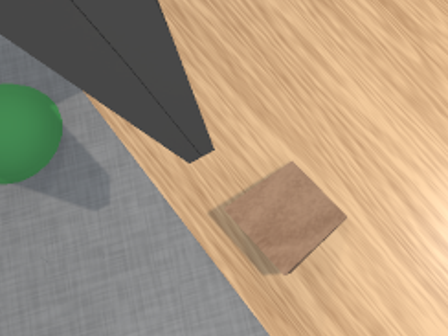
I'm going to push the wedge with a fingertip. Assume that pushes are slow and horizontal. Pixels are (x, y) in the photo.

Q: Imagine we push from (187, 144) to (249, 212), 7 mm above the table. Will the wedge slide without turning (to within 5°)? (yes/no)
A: no
